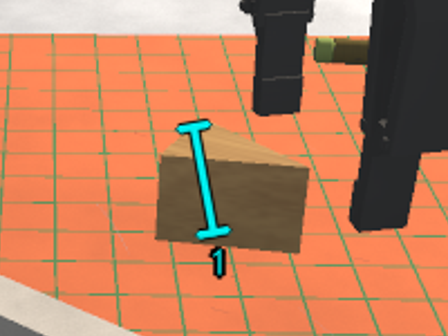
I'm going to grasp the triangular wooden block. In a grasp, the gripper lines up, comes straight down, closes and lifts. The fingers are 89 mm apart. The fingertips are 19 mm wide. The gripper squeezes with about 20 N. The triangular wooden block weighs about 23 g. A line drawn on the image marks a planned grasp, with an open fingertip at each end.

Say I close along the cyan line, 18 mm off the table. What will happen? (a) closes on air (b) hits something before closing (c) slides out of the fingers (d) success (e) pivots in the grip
d
